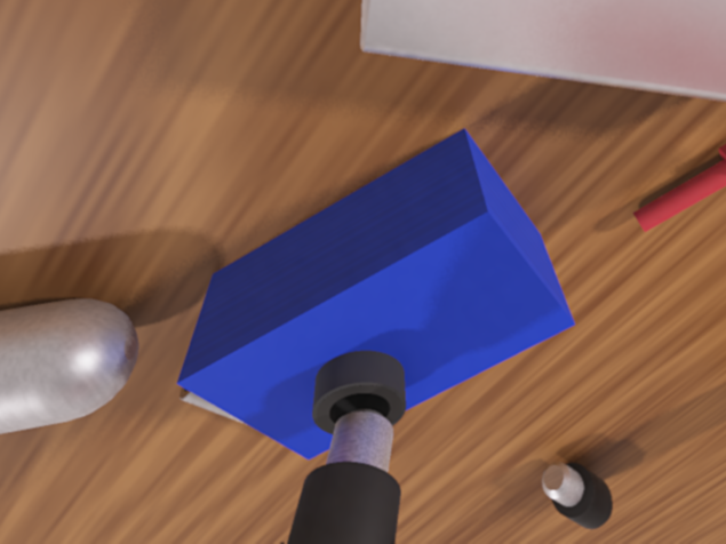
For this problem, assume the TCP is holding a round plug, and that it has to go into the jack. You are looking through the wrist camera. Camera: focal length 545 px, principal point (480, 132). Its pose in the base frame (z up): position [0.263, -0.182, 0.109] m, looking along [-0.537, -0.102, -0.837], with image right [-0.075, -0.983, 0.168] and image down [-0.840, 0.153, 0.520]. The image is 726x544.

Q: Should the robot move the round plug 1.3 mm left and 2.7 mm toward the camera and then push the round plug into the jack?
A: Not yet. Swing the round plug's tail end 10.2° right and 2.9° away from the camera, pivoting on its leading end. Then make that move, and guide it straight in.
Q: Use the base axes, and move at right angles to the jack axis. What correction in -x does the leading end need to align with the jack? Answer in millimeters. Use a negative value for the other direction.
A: -2.9
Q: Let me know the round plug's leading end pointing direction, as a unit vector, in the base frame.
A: [-0.08, -0.16, -0.98]
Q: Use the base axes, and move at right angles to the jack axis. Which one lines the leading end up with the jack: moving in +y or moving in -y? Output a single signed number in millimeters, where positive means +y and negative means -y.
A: 0.7
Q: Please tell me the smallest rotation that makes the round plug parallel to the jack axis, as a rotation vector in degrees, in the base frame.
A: [9, -5, 0]
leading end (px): (366, 422)
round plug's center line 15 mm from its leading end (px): (351, 496)
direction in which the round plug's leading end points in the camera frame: [0.00, -0.47, 0.88]
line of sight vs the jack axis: 57.9°
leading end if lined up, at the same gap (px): (359, 415)
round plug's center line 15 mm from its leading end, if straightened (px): (365, 497)
